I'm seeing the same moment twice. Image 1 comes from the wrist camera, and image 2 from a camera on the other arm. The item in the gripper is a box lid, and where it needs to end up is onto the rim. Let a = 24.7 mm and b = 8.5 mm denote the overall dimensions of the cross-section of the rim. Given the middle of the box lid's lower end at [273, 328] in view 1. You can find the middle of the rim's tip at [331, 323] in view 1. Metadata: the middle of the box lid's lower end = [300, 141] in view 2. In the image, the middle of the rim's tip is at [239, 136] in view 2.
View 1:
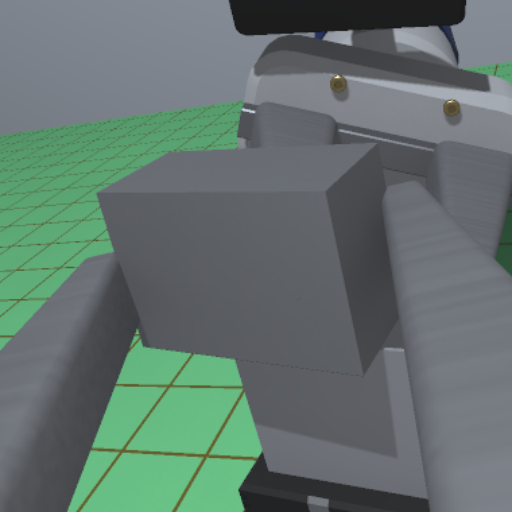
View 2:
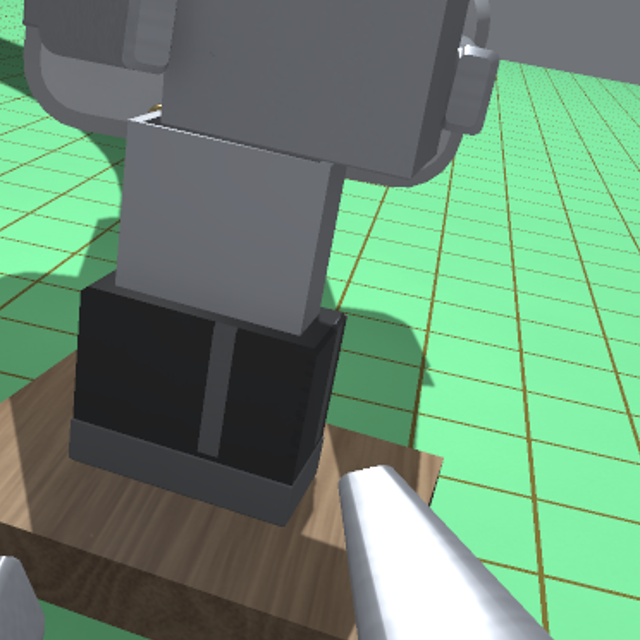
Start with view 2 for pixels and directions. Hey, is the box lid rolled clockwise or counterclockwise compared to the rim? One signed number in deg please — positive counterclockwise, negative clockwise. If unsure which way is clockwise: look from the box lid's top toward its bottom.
-2
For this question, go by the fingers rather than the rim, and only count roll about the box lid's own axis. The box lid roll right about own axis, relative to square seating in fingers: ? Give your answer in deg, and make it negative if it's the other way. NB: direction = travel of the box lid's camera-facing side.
-24
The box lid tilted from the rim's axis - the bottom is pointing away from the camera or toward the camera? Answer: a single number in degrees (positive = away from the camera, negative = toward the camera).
1
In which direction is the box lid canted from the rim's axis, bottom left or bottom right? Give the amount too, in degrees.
right, 1 degree
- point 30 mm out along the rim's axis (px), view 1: [272, 85]
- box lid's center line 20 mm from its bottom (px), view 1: [236, 175]
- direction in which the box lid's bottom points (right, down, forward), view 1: [0.19, 0.94, 0.27]
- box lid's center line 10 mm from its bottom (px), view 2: [313, 52]
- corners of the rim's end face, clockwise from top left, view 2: [128, 119], [158, 110], [349, 153], [330, 166]
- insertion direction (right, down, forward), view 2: [-0.15, 0.88, 0.46]
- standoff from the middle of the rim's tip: 0.5 mm
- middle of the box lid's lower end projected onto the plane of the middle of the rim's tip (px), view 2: [299, 145]
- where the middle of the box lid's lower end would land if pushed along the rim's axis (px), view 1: [274, 331]
